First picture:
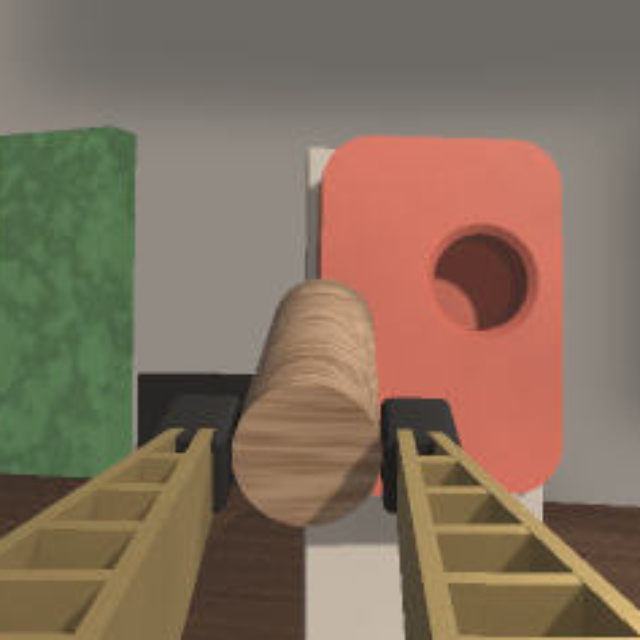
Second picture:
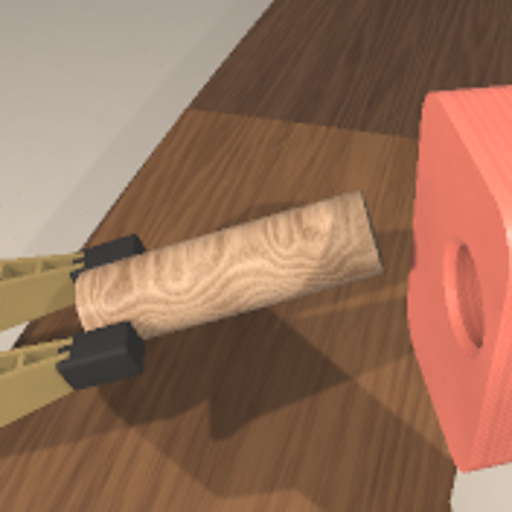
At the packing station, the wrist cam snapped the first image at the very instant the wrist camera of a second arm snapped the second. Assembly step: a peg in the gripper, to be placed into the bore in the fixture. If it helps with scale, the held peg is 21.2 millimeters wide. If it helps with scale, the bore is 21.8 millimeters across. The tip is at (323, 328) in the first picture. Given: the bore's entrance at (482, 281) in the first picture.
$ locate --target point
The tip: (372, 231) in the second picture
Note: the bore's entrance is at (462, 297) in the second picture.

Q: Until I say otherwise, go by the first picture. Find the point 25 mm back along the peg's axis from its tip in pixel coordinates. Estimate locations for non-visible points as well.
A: (319, 360)

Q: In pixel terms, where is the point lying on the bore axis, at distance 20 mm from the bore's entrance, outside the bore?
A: (502, 274)

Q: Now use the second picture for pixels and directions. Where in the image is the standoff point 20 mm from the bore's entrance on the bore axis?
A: (367, 312)

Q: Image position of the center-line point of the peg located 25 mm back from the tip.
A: (275, 259)

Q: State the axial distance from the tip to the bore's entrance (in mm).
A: 10.2

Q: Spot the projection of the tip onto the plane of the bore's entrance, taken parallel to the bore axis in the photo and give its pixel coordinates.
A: (413, 225)

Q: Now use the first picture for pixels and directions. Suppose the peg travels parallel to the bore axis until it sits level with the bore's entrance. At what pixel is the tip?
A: (320, 329)

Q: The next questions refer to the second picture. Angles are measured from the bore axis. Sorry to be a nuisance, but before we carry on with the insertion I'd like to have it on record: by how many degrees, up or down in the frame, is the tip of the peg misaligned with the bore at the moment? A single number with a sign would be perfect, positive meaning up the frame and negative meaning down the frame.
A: +7.6°

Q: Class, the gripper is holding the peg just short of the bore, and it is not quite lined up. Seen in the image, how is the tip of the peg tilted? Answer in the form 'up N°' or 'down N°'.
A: up 7.6°

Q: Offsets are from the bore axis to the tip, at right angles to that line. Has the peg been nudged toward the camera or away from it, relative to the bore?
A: Away from it

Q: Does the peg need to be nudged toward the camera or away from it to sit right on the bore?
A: Toward it

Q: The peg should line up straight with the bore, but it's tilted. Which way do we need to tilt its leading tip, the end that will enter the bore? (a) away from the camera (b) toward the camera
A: a

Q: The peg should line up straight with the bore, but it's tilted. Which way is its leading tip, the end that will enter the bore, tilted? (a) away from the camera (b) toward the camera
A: b

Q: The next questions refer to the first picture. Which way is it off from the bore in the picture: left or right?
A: Left

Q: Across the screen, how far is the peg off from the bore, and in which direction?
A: 35.9 mm to the left
